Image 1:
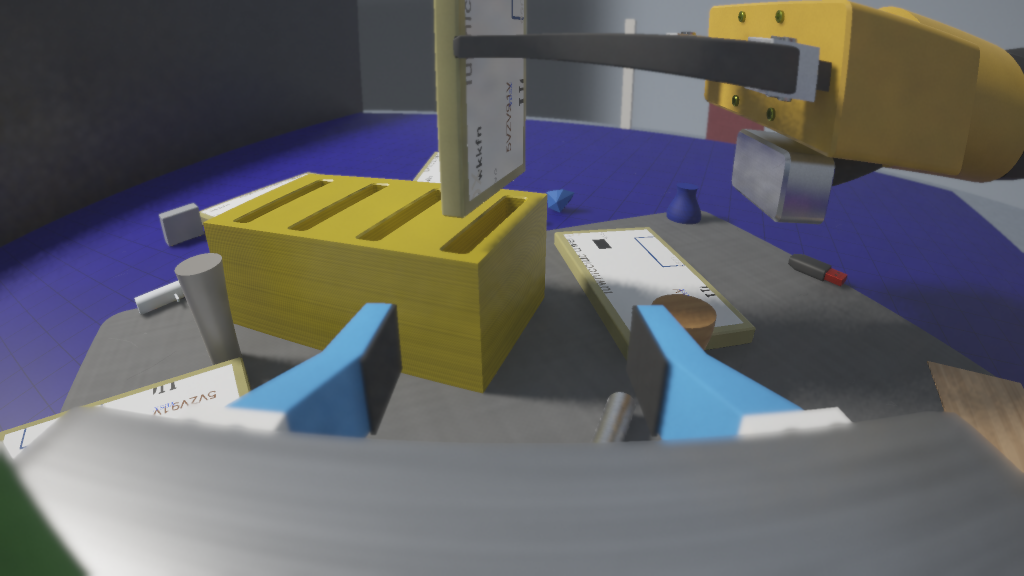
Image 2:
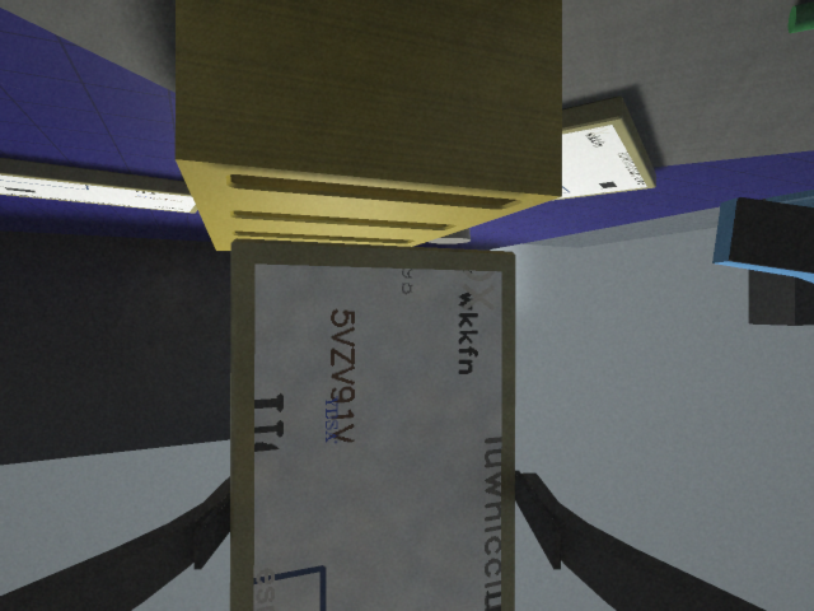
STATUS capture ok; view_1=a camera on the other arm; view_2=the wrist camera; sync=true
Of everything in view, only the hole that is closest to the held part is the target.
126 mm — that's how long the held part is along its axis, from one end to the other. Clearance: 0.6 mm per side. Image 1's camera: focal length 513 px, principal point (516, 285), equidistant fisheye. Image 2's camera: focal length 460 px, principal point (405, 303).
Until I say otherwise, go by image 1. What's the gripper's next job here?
It's lined up and straight, so push it straight in.
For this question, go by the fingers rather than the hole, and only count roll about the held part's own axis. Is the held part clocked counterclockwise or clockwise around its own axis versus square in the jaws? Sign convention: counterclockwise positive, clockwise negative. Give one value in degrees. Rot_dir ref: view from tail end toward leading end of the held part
-20
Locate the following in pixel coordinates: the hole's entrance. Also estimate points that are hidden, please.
(489, 220)
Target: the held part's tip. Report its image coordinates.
(488, 191)
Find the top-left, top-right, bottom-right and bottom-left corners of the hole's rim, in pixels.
(439, 249), (506, 195), (527, 197), (466, 253)
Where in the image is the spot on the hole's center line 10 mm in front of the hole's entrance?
(488, 196)
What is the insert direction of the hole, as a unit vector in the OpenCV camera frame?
[0.00, 0.89, 0.47]
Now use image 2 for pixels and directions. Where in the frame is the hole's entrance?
(386, 194)
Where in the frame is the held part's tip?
(384, 247)
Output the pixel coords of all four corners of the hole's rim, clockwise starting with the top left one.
(230, 174), (523, 201), (500, 209), (231, 187)
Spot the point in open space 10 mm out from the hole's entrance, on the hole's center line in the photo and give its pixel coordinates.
(385, 238)
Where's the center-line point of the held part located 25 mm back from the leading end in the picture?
(383, 358)
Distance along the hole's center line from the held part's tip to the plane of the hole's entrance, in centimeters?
1.20 cm
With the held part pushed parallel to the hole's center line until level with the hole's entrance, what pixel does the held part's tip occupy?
(384, 194)
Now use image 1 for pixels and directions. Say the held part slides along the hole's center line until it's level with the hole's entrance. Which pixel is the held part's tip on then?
(489, 219)
